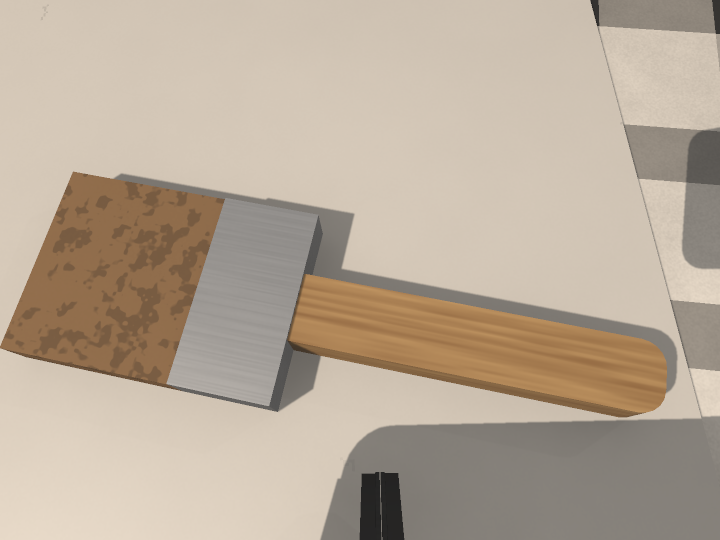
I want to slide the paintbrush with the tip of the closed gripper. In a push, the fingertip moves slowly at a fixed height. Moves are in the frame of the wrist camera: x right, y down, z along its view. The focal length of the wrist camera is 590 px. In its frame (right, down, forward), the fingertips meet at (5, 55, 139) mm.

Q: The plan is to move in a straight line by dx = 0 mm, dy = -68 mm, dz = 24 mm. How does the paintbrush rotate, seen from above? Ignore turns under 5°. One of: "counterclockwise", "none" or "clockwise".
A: counterclockwise

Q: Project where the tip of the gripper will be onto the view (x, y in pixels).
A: (376, 223)

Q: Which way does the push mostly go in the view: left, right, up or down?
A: up

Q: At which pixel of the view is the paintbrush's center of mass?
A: (276, 307)
